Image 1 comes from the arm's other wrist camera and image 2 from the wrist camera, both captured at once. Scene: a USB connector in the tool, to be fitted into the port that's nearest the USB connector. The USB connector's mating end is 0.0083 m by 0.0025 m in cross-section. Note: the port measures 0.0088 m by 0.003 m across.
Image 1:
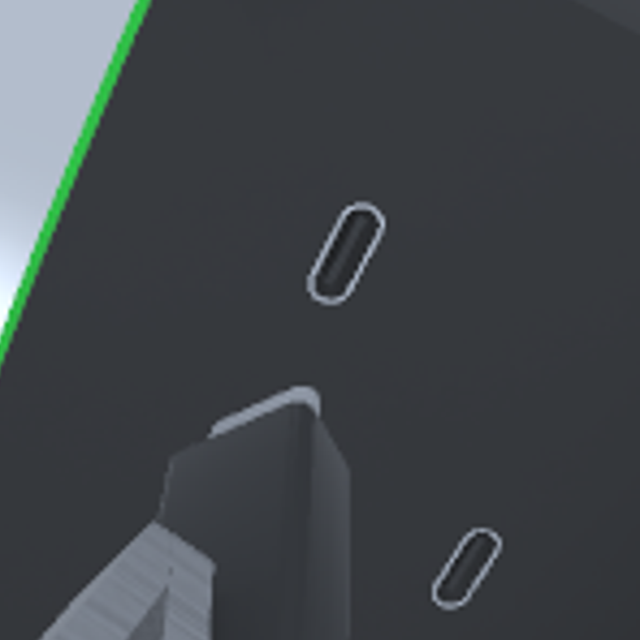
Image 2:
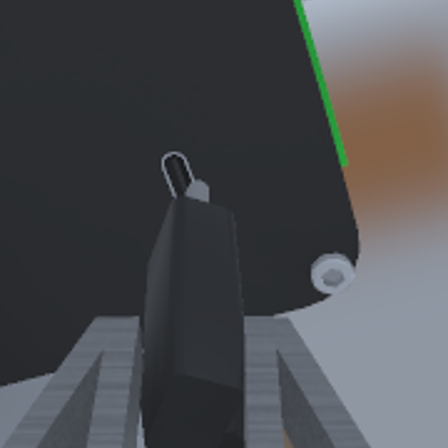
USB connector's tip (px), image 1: (265, 416)
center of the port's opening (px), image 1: (345, 254)
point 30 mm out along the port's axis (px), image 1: (361, 431)
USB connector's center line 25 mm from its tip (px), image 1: (242, 625)
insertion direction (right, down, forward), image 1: [0.00, -0.64, 0.77]
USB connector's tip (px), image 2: (190, 209)
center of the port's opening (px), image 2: (181, 180)
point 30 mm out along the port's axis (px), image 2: (170, 299)
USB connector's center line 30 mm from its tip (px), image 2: (191, 367)
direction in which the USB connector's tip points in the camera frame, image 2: [-0.04, -0.63, 0.78]
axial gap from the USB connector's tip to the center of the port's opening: 21.3 mm
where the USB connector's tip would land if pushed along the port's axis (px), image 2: (195, 137)
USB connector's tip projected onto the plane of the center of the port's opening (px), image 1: (269, 294)
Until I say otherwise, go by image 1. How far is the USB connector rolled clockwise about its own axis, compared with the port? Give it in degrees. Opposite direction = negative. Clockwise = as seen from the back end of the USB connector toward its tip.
+38
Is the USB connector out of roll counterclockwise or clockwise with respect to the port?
clockwise
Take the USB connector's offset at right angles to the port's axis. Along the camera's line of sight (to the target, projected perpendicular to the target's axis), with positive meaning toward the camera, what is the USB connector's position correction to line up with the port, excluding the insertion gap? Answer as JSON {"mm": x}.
{"mm": 3.5}
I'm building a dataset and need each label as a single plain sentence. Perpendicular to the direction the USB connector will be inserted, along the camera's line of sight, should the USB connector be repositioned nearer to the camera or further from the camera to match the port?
It should be repositioned nearer to the camera.
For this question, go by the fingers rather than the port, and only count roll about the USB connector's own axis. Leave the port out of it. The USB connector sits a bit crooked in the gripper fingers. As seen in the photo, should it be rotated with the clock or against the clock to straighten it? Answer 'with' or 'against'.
against
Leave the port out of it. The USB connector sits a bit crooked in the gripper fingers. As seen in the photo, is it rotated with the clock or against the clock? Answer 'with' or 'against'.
with
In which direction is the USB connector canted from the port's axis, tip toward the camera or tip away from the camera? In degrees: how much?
away, 1°
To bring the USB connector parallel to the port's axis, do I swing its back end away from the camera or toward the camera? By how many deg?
away, 1°
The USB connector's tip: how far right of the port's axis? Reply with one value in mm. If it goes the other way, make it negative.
-6.4
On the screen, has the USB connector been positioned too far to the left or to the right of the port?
It has been positioned too far to the left.
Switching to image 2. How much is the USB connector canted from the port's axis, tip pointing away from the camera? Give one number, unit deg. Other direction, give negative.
+1
